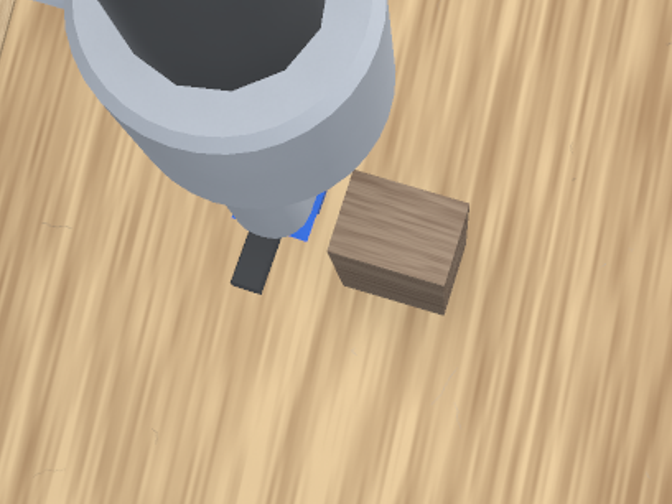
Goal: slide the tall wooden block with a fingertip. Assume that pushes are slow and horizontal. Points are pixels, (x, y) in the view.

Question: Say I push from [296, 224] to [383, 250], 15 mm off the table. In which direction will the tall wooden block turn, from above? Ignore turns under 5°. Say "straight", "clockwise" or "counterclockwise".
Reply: straight
